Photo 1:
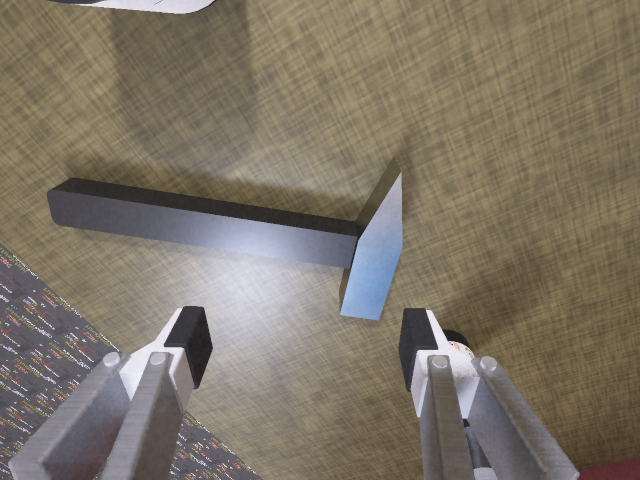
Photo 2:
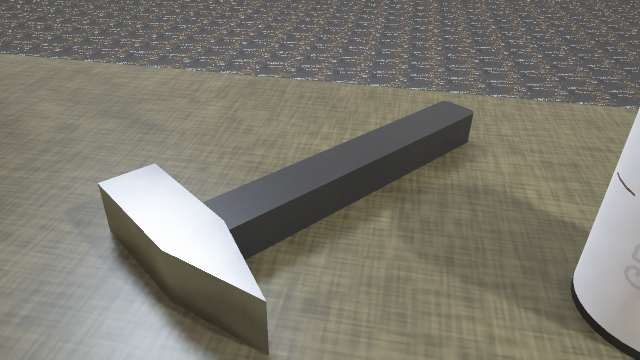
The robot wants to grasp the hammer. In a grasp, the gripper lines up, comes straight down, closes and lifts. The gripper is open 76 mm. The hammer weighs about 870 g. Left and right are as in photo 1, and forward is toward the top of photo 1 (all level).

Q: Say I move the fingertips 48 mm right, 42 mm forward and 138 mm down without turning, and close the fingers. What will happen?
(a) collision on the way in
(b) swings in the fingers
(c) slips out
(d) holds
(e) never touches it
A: e

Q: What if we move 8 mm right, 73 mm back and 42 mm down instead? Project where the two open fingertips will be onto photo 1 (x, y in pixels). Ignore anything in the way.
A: [261, 369] and [388, 371]
